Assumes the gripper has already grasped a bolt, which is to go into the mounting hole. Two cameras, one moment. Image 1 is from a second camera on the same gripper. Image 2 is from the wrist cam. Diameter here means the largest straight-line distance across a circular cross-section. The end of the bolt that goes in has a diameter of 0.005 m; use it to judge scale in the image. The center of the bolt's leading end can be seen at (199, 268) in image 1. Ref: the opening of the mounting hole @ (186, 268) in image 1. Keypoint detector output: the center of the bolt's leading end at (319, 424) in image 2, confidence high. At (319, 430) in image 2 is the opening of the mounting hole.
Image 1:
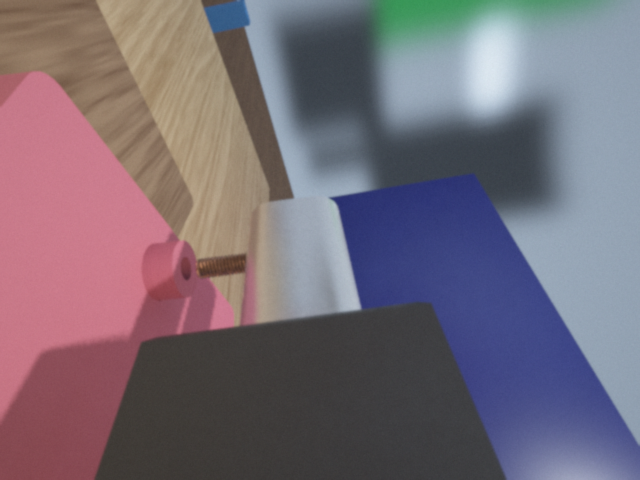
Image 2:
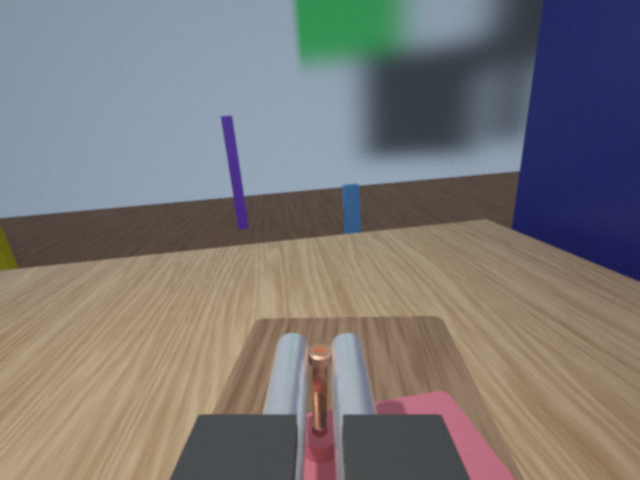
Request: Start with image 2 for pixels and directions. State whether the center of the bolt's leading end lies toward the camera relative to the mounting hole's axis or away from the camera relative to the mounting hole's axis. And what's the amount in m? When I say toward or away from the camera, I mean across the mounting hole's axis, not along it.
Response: toward, 0.0005 m
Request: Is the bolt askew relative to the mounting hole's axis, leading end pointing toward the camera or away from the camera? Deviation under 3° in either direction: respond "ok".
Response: ok
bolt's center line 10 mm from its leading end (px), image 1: (241, 263)
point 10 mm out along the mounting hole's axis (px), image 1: (228, 263)
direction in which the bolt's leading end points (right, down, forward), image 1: [-0.99, 0.13, -0.01]
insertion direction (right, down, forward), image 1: [-0.99, 0.12, 0.01]
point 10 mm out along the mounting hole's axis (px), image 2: (319, 407)
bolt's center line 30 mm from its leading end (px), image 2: (319, 350)
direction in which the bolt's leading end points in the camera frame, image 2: [0.00, 0.96, 0.29]
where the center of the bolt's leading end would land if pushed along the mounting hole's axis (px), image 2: (319, 431)
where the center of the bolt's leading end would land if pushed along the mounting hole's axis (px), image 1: (185, 270)
